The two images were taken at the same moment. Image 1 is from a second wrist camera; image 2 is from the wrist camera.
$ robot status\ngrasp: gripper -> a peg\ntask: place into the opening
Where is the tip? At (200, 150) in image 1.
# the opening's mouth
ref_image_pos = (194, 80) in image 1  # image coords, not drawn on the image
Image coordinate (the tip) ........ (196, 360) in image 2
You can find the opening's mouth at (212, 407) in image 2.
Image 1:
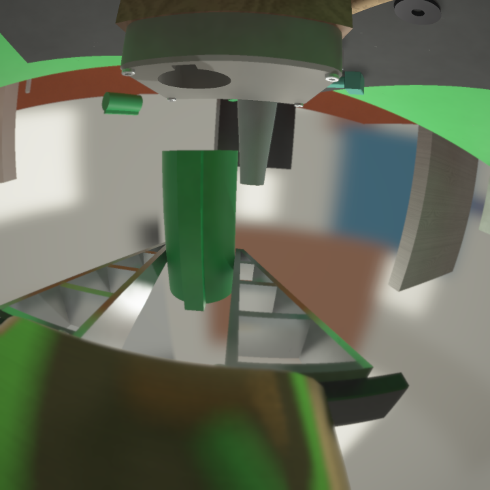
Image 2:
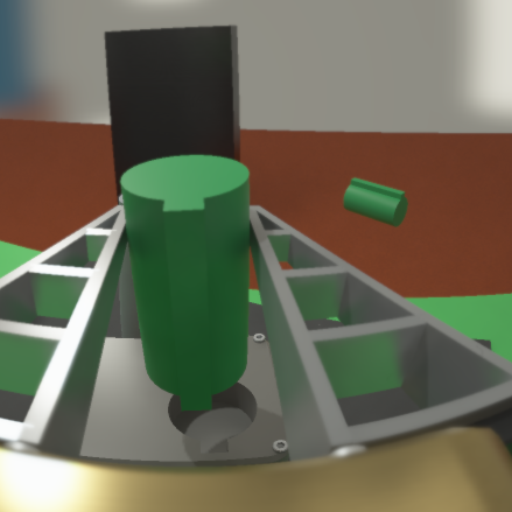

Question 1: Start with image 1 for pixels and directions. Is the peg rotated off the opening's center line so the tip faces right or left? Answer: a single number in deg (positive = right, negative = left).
-1
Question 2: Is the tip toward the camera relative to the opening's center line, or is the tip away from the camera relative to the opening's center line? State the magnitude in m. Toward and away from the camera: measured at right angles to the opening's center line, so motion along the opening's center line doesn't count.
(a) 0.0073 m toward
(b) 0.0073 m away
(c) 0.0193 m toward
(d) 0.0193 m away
a
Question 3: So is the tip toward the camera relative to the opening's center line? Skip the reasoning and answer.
Yes
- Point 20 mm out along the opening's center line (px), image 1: (191, 118)
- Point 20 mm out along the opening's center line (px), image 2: (212, 377)
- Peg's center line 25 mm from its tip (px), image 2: (193, 307)
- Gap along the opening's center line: 0.0362 m
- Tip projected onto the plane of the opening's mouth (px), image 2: (197, 419)
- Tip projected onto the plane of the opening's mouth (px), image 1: (204, 76)
